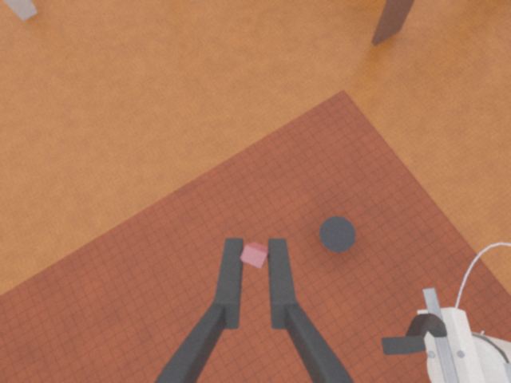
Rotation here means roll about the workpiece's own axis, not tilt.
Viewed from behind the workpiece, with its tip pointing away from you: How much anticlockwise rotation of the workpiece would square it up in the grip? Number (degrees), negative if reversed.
21.7

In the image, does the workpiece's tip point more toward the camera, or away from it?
Away

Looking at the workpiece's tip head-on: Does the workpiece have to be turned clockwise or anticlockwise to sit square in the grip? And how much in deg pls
21.7° clockwise
